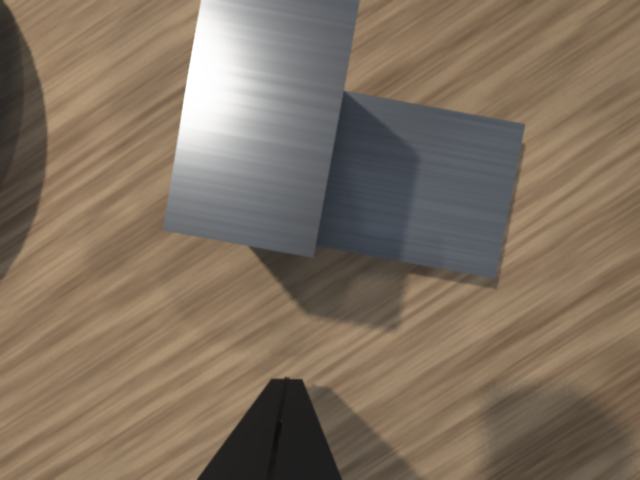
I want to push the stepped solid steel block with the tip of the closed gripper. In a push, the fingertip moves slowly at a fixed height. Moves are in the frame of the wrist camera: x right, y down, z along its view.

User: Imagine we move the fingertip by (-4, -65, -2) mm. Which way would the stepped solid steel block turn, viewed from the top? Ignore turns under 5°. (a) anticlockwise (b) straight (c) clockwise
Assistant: c
